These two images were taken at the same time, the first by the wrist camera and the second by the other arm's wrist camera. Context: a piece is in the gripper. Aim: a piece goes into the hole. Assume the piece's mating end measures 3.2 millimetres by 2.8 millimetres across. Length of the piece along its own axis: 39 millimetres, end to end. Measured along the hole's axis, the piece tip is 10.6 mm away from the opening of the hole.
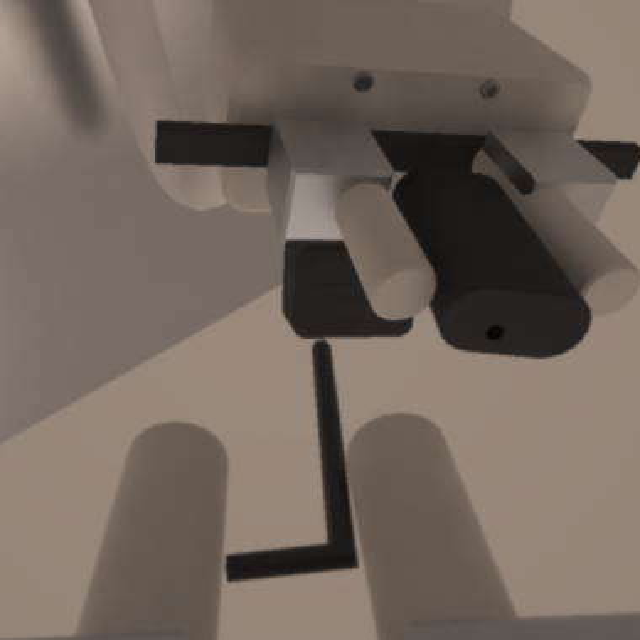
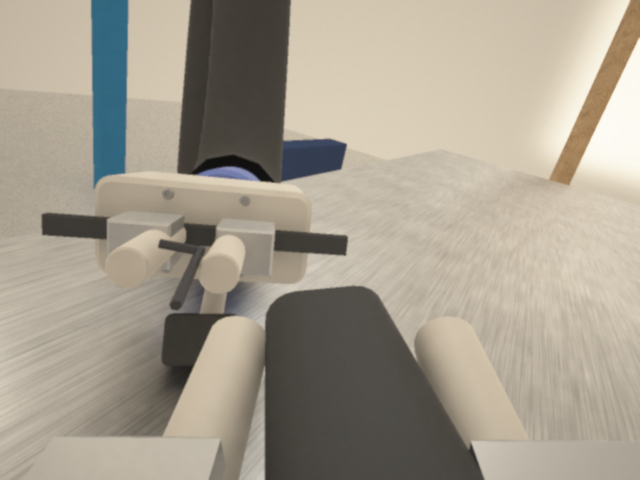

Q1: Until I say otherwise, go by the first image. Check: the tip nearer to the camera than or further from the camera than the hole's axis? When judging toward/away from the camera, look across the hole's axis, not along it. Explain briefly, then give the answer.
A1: The first image: tip at [321, 346], hole at [495, 332]
The second image: tip at [175, 305], hole at [311, 309]
Let g be the gap along the axis, d the offset away from the first image's camera, and s the offset to the right in the first image
s ≈ -28.9 mm
In the first image it looks -8.7 mm out along the axis: 0.66 g + 0.74 d + 0.13 s = -8.7
In the second image it looks -32.9 mm across the axis (right is positive): 0.57 d + 0.82 s = -32.9
Solving: g = 10.6 mm, d = -16.1 mm
Answer: nearer
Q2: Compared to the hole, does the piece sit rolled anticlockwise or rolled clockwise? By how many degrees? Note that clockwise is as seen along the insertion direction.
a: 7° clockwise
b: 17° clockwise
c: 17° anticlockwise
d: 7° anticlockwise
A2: c
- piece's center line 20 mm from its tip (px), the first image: [330, 437]
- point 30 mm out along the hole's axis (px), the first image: [557, 461]
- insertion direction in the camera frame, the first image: [-0.01, -0.51, 0.86]
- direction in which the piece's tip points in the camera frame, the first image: [-0.01, -0.51, 0.86]
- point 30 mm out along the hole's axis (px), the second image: [300, 259]
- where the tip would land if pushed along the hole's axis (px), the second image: [164, 329]
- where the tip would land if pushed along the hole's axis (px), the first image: [317, 308]
